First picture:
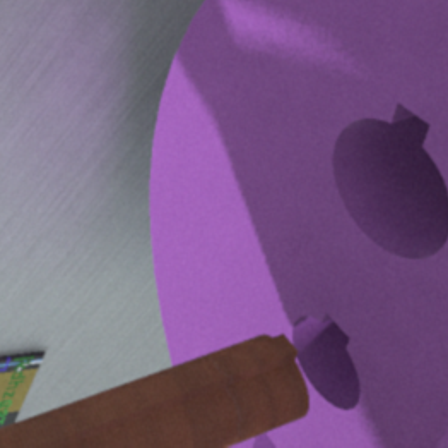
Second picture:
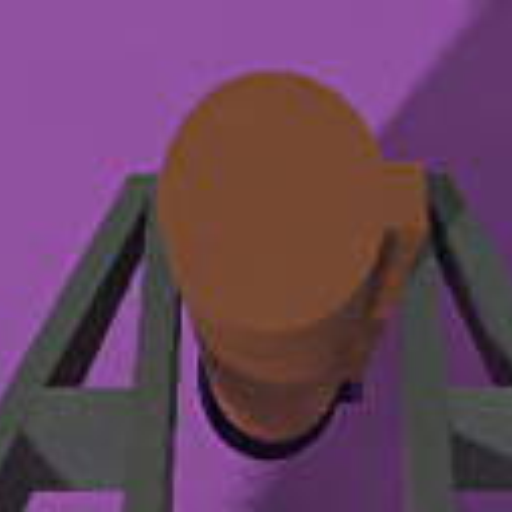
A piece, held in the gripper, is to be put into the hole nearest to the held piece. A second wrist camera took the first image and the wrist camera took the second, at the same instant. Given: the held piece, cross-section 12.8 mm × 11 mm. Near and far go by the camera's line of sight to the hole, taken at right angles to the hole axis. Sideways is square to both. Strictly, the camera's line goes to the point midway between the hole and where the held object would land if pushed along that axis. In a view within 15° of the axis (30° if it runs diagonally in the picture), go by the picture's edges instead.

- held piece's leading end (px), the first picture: (280, 375)
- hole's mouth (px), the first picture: (324, 362)
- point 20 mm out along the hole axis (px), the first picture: (201, 409)
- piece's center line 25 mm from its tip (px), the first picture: (118, 436)
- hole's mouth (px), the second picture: (269, 372)
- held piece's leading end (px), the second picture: (274, 360)
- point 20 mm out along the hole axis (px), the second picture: (266, 345)
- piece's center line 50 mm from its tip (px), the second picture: (273, 264)
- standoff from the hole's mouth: 7.4 mm
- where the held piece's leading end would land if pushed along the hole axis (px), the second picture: (275, 369)
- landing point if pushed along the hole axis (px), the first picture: (324, 358)
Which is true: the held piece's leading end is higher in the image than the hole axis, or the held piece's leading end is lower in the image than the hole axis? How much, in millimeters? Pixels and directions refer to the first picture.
higher, 0.4 mm
